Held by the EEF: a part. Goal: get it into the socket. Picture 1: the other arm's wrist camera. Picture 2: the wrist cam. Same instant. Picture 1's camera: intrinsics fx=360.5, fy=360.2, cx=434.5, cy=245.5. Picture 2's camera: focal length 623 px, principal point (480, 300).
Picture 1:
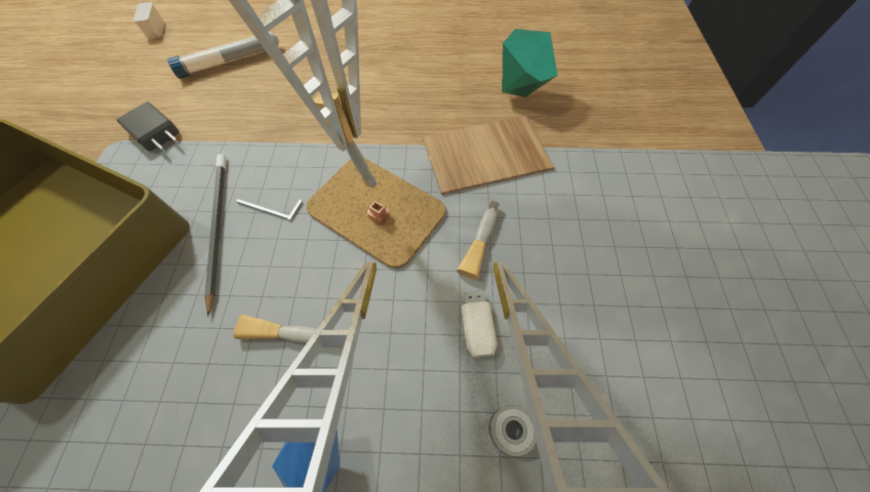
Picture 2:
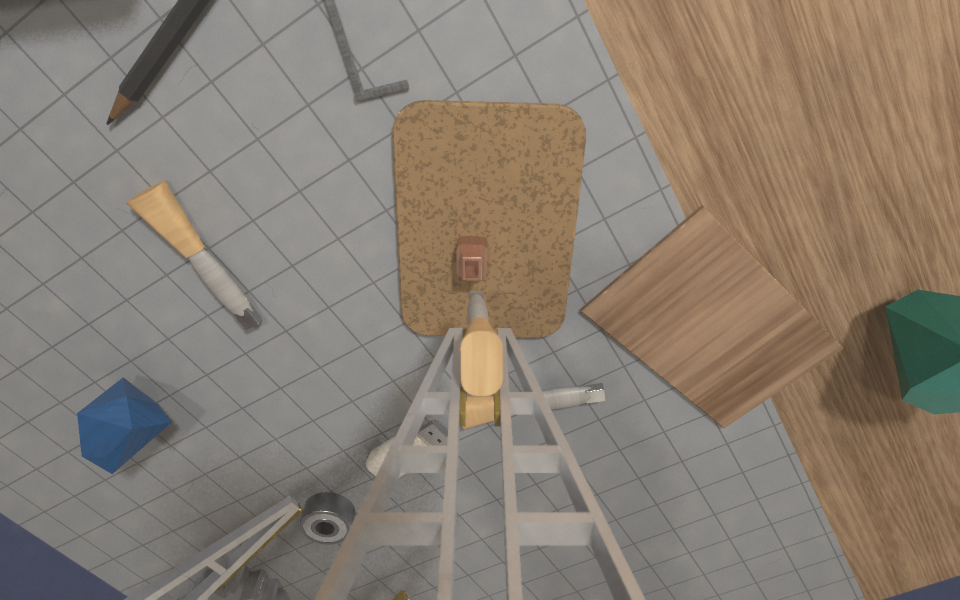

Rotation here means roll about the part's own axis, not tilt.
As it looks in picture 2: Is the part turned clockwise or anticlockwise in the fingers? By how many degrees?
0 degrees
